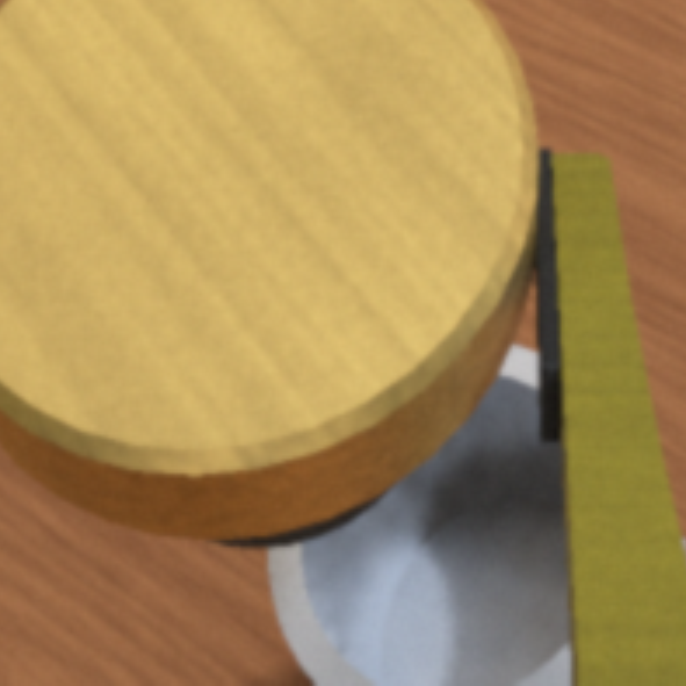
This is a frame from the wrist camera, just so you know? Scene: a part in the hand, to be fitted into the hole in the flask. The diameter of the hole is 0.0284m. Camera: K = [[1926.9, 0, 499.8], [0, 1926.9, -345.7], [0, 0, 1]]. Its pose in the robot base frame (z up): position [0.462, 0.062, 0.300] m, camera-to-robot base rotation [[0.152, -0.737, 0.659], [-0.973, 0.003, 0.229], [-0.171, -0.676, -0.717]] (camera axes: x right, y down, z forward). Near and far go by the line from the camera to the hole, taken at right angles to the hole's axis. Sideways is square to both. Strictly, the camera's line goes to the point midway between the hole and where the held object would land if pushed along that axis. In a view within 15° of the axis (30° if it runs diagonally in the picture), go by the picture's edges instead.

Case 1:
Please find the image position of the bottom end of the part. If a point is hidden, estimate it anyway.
(271, 371)
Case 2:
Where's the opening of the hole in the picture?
(455, 526)
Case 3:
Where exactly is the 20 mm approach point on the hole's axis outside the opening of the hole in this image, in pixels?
(409, 441)
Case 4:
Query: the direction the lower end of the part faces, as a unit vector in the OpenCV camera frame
[0.00, 0.68, 0.73]
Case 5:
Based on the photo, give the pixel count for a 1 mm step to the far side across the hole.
11.0
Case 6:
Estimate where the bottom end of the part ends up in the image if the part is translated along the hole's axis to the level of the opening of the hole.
(379, 544)
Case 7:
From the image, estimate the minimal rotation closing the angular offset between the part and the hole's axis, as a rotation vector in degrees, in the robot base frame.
[-10, -1, 0]
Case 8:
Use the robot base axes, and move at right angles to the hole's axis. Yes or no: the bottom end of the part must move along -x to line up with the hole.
No
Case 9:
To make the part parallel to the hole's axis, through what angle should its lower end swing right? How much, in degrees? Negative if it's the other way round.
+8
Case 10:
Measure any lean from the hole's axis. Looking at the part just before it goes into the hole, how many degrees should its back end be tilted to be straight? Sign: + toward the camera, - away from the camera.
-6°
